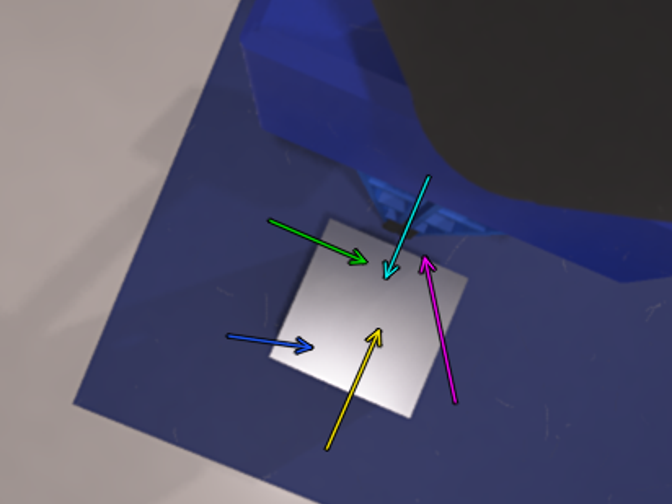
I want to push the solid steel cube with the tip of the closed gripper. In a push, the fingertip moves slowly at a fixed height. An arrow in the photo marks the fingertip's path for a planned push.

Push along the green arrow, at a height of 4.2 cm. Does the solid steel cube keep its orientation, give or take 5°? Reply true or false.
false
